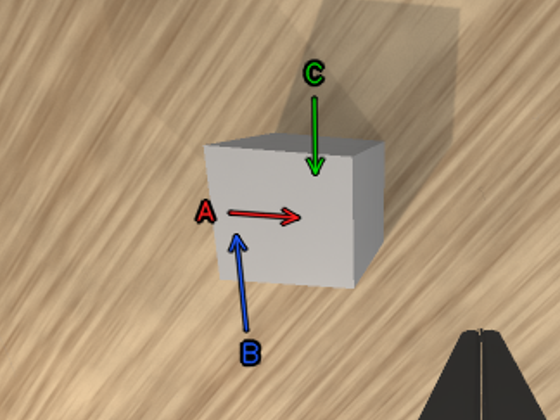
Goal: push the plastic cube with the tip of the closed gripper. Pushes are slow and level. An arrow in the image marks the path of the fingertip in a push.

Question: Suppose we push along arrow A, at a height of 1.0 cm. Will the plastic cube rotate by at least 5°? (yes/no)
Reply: yes
